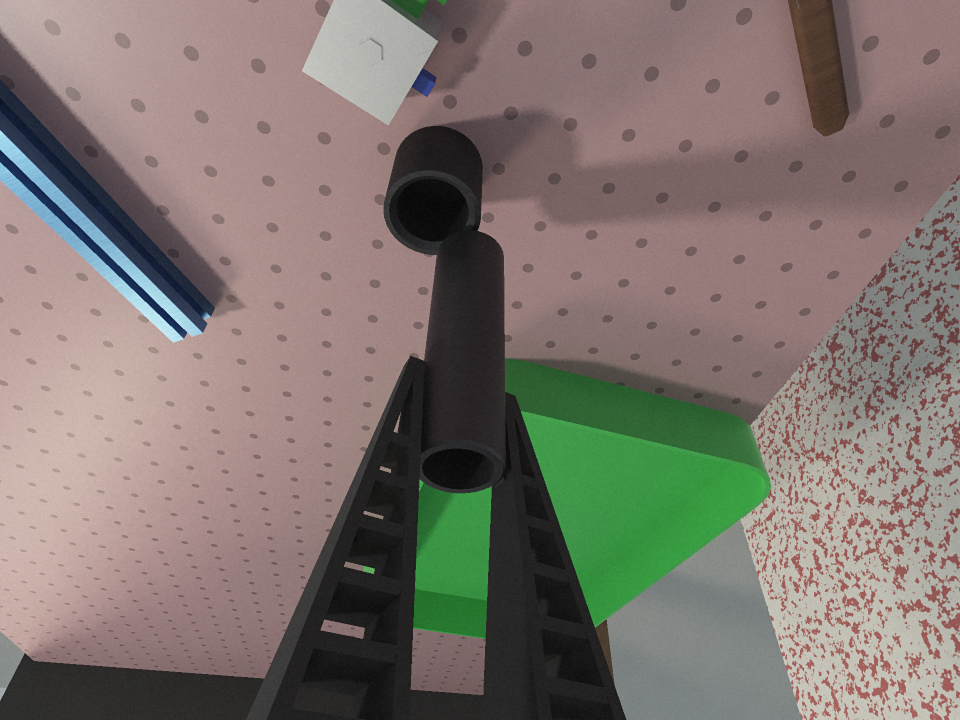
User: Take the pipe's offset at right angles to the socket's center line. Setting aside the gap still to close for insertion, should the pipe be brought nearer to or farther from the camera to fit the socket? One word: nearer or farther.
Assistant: nearer

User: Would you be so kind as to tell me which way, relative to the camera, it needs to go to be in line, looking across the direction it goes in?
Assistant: Toward the camera

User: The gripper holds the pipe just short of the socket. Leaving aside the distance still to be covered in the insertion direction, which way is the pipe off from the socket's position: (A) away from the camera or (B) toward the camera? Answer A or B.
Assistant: A

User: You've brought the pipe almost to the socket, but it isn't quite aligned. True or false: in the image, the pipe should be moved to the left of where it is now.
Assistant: True

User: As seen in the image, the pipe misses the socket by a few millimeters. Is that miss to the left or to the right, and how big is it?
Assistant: To the right, 12.9 mm
